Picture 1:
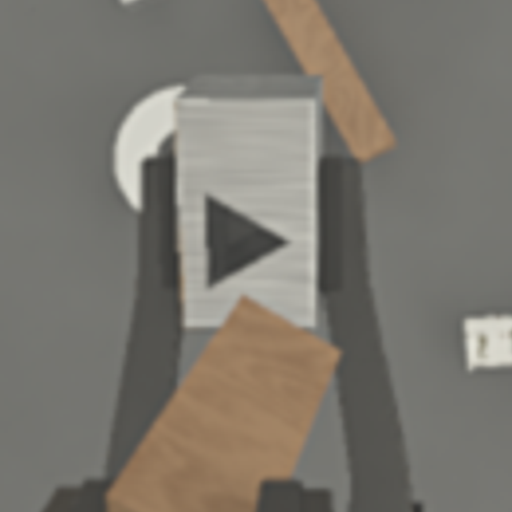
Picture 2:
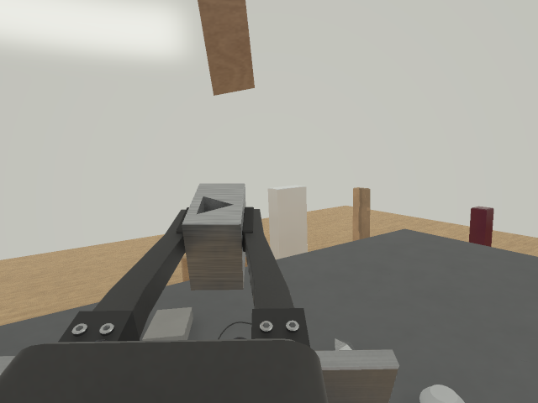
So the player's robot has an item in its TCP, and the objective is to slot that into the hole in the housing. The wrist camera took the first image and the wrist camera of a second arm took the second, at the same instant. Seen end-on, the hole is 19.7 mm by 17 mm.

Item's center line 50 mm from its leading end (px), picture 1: (211, 470)
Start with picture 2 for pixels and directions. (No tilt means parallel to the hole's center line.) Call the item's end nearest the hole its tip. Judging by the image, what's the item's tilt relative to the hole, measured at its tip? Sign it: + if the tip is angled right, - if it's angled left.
6°
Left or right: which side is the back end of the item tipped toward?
Left
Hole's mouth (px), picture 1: (234, 241)
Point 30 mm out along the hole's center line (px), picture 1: (217, 280)
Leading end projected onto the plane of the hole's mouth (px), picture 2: (234, 209)
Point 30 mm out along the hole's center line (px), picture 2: (206, 147)
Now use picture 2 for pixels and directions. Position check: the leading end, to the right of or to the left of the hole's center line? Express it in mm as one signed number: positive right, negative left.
11
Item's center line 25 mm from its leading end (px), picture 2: (219, 20)
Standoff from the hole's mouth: 55 mm
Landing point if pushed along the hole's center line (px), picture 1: (296, 265)
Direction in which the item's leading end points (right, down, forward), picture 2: [0.09, 0.87, 0.48]
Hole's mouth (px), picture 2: (211, 204)
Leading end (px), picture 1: (276, 348)
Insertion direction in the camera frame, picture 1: [0.00, -0.35, 0.94]
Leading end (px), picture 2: (229, 90)
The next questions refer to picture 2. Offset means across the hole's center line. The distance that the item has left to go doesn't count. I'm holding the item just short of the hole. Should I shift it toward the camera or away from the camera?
I should shift it away from the camera.
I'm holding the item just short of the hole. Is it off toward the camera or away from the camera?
It's off toward the camera.
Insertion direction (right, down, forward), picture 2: [-0.01, 0.89, 0.46]
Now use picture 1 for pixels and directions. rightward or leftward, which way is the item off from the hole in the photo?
rightward
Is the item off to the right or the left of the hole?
It's off to the right.
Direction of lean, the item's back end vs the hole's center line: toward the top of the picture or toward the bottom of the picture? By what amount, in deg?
Down, 1°
